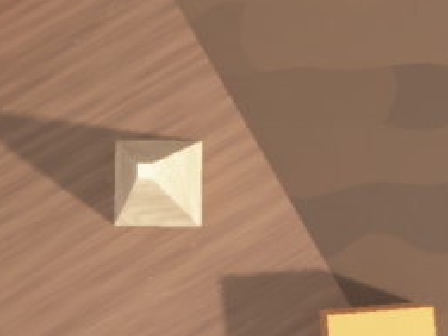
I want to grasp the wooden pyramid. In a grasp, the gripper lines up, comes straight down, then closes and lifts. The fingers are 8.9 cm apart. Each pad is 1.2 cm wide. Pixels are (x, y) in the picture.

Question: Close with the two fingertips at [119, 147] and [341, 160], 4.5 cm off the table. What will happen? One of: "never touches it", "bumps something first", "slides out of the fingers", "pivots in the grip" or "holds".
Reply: slides out of the fingers
